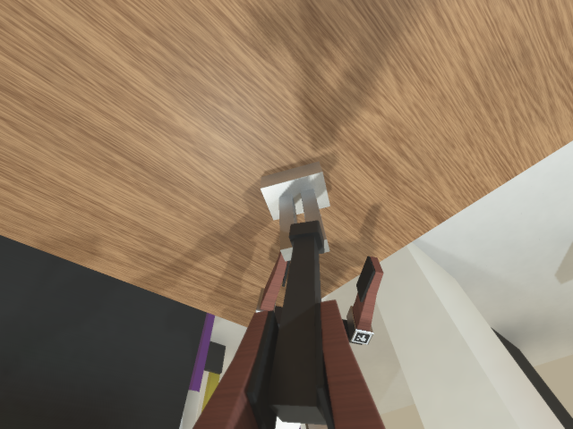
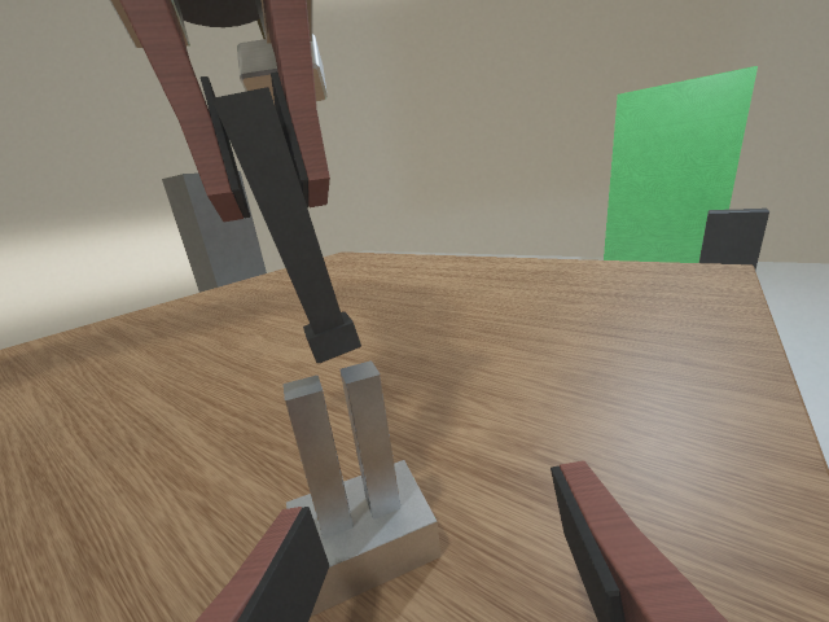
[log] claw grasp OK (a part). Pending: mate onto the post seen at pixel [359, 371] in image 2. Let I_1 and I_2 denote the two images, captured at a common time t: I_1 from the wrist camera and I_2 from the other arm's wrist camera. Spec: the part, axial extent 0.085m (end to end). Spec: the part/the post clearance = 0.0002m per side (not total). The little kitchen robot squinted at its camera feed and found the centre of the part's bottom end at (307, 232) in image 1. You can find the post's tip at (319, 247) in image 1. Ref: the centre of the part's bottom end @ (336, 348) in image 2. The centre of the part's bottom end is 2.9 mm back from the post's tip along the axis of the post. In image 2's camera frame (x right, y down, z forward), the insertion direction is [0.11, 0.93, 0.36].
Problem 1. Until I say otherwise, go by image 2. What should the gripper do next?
Swing the part's rear end 9° to the right, pivoting on its leading end. Move the part 6.5 mm to the right and 17.6 mm toward the viewer. Then guide it straight on.
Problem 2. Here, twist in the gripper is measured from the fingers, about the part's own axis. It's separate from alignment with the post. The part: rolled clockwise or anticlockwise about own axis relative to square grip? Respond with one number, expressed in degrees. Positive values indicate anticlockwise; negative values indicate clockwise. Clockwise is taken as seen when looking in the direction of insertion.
0
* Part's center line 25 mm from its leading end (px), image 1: (305, 265)
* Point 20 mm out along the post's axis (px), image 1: (324, 272)
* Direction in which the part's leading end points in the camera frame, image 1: [0.11, -0.58, 0.81]
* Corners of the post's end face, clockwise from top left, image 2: (339, 369), (371, 360), (380, 374), (345, 384)
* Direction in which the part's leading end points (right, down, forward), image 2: [0.25, 0.89, 0.37]
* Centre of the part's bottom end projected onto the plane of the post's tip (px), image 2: (337, 354)
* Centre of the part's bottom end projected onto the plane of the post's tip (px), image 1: (306, 229)
